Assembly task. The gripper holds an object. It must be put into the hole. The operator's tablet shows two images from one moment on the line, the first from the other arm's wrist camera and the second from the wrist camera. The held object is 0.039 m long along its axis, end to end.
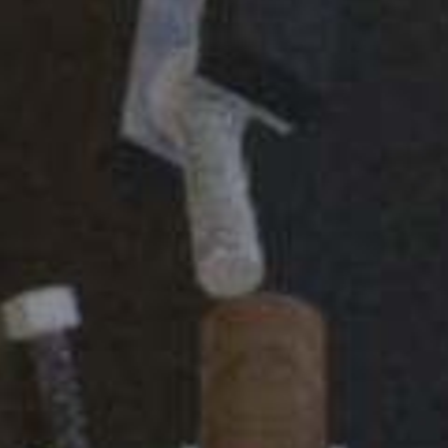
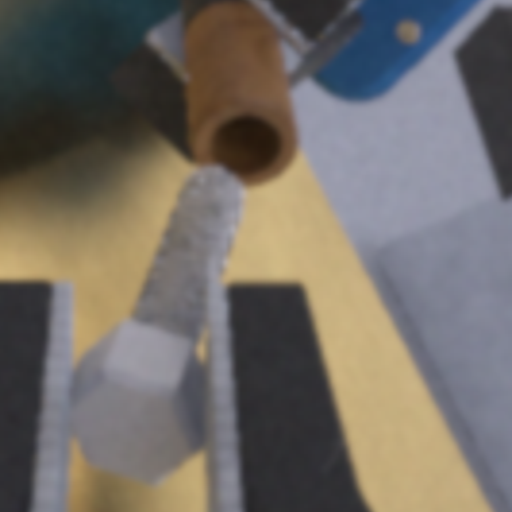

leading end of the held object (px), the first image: (230, 275)
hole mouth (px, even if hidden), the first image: (263, 320)
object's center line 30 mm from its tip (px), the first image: (205, 118)
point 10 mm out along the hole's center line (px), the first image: (263, 245)
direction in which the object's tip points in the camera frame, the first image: [0.13, 0.53, -0.83]
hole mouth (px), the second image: (245, 145)
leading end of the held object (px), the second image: (214, 194)
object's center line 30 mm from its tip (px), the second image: (151, 368)
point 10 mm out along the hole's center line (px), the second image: (253, 197)
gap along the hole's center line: 7.5 mm
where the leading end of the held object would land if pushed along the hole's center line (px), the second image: (210, 155)
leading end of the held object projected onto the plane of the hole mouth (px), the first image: (229, 332)
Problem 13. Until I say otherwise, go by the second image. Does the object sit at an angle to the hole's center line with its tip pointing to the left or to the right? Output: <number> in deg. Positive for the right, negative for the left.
15
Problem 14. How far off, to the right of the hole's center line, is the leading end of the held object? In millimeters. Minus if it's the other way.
-4.5
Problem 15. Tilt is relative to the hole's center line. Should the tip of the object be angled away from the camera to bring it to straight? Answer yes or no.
no
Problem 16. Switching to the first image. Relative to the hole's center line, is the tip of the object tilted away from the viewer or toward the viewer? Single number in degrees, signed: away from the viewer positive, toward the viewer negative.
-14
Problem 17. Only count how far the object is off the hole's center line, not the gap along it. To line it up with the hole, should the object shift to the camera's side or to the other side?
the camera's side
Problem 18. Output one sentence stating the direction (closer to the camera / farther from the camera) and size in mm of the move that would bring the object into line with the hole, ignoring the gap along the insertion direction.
Move it 2.6 mm closer to the camera.
